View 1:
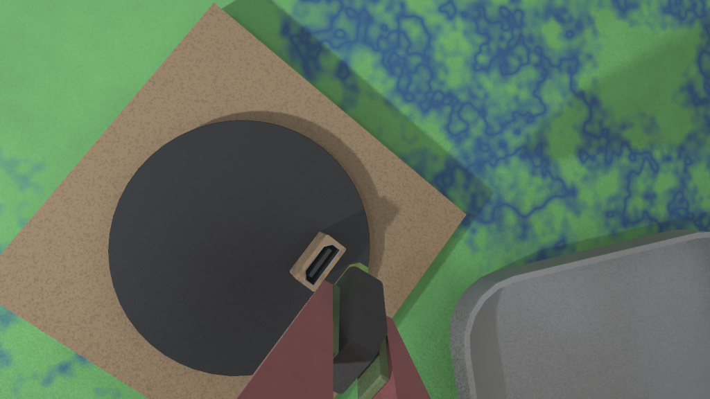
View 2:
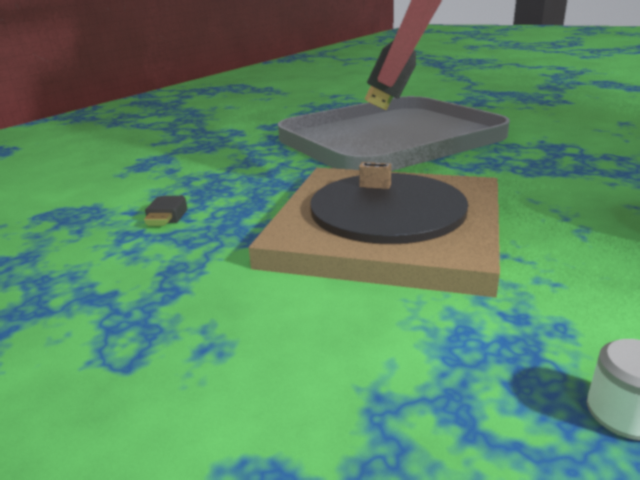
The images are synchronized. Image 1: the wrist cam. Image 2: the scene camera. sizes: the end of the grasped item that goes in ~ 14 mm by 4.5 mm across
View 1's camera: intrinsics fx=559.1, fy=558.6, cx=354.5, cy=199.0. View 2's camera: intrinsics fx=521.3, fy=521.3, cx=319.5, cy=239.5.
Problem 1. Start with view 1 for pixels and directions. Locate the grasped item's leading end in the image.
[346, 281]
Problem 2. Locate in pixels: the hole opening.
[320, 263]
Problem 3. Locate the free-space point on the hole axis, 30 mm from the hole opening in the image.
[341, 277]
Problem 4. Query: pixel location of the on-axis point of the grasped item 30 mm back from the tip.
[345, 355]
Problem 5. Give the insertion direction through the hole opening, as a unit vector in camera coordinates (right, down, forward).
[-0.25, -0.03, 0.97]
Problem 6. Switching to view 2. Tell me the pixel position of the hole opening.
[375, 165]
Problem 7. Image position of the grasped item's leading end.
[375, 104]
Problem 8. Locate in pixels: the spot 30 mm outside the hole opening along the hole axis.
[375, 115]
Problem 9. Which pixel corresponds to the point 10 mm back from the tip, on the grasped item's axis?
[383, 88]
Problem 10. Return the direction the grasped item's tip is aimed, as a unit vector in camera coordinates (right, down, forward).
[-0.40, 0.78, 0.47]
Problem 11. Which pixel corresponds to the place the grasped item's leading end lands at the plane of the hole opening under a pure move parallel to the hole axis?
[375, 165]
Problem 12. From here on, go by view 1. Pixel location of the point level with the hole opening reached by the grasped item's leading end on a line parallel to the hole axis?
[320, 263]
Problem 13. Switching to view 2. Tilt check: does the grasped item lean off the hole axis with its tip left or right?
Left
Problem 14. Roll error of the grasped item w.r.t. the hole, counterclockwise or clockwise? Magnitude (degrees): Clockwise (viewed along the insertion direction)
Counterclockwise, 6.5 degrees
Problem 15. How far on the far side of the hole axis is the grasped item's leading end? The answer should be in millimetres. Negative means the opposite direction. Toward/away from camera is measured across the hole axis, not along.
0.0
